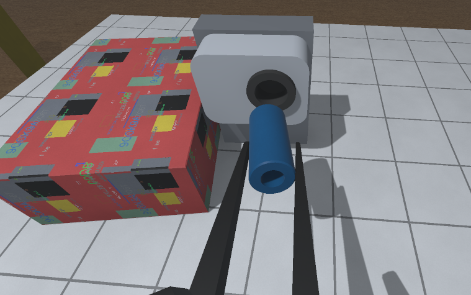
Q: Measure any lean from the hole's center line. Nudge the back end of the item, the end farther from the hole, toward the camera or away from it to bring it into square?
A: Away from it
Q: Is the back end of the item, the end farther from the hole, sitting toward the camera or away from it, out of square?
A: Toward the camera
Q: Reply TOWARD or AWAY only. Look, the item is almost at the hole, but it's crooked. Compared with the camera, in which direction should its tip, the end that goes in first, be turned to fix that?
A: TOWARD
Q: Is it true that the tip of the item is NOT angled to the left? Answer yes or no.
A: no
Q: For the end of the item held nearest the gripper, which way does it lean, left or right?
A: right
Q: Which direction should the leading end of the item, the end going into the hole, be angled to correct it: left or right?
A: right
